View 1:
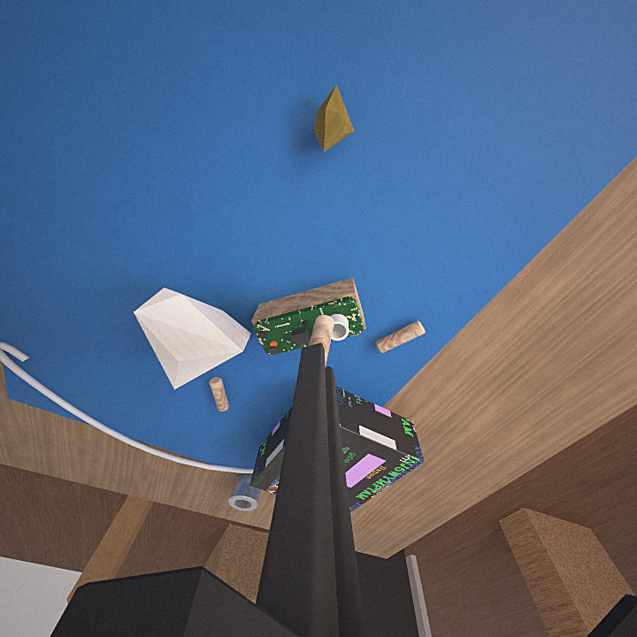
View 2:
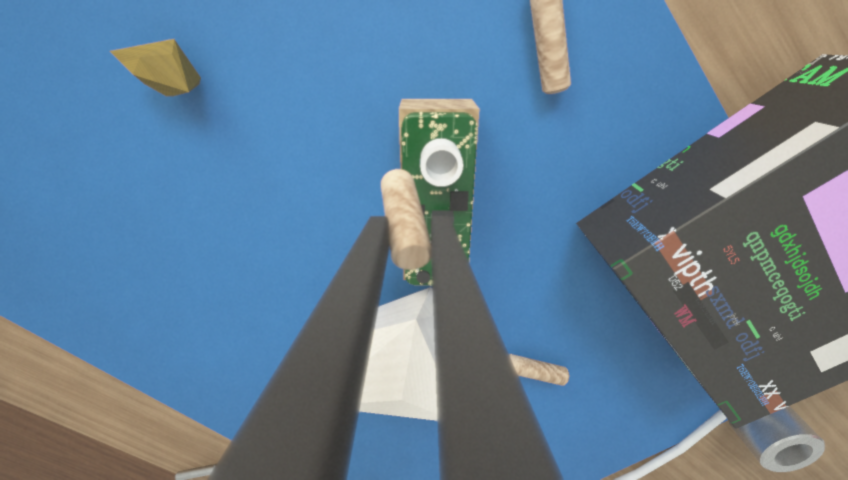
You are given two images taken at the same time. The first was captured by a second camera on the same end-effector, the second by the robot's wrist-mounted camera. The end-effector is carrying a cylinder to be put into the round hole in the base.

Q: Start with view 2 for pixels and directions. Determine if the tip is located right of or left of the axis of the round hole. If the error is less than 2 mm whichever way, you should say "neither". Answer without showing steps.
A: left
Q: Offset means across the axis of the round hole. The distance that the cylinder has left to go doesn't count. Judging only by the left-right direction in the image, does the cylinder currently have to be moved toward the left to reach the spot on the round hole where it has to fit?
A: No
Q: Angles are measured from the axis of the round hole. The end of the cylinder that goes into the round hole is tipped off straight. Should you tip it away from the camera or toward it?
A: away
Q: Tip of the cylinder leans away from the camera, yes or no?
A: No
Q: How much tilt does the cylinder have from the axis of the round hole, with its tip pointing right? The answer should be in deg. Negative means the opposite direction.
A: -9
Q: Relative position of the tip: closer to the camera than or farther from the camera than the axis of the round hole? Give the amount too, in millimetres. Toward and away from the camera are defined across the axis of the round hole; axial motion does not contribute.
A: farther, 3 mm
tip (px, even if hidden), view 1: (325, 320)
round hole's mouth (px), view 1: (337, 331)
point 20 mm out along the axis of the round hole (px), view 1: (337, 349)
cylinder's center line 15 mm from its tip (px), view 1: (321, 337)
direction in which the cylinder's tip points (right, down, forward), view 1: [0.18, -0.69, 0.70]
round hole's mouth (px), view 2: (441, 166)
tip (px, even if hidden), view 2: (397, 182)
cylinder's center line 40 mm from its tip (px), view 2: (412, 256)
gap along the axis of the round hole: 9 mm
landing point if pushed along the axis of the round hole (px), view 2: (398, 173)
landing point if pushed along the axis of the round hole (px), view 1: (325, 312)
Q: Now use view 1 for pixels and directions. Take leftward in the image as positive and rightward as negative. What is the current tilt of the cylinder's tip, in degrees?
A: -8°
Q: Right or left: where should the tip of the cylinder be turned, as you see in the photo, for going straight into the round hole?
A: left
